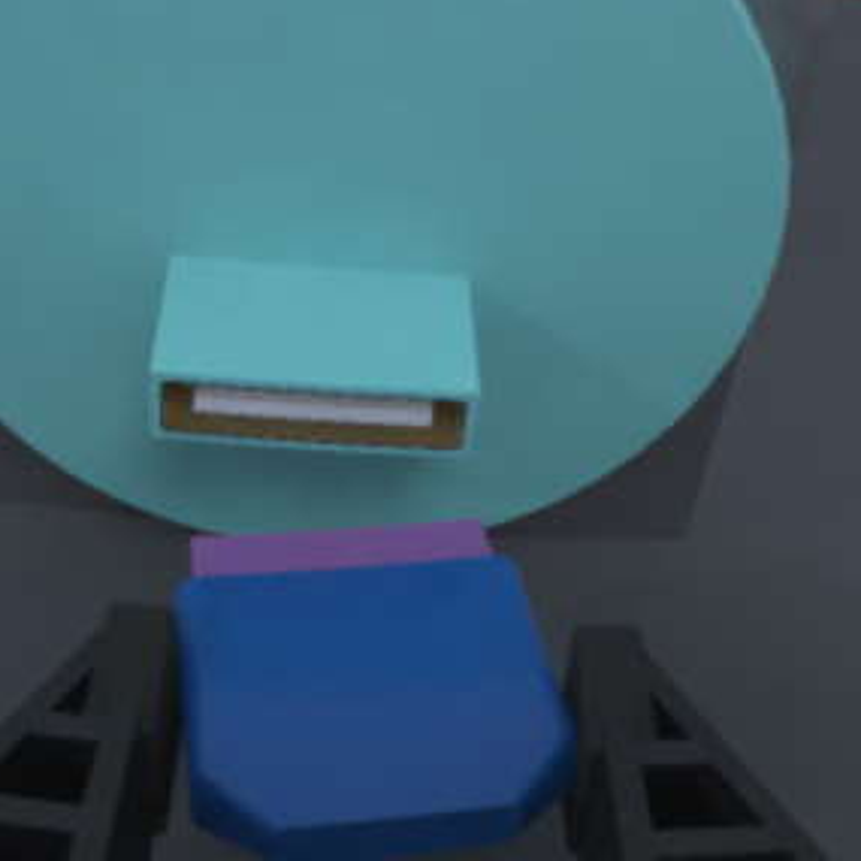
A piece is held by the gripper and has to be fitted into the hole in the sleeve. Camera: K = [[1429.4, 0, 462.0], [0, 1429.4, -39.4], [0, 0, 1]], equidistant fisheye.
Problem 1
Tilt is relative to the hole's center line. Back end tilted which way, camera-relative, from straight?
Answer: Toward the camera.
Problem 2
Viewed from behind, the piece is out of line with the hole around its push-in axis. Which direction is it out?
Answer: Counterclockwise
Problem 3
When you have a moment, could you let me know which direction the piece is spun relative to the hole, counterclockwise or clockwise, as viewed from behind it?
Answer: Counterclockwise
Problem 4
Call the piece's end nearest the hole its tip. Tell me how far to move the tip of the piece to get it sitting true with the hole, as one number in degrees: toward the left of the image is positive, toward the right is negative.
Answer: -7.9°
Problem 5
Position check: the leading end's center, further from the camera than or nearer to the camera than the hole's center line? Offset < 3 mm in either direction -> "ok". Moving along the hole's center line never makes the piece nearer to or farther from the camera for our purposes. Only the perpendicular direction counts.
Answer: Further
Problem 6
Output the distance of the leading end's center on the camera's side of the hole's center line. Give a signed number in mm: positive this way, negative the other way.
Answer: -14.7
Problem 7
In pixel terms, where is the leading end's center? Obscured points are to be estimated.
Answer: (337,550)
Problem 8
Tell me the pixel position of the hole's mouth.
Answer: (312,417)
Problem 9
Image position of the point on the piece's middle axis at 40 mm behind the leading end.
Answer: (395,825)
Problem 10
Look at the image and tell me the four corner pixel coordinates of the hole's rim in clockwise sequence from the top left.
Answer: (162,381), (465,402), (458,448), (162,429)
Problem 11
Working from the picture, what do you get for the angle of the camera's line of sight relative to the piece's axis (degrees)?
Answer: 43.1°
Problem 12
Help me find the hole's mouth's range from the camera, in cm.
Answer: 16.1 cm
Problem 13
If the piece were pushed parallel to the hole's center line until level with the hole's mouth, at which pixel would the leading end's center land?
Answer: (337,508)
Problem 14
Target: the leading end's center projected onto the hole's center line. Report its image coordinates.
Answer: (310,459)
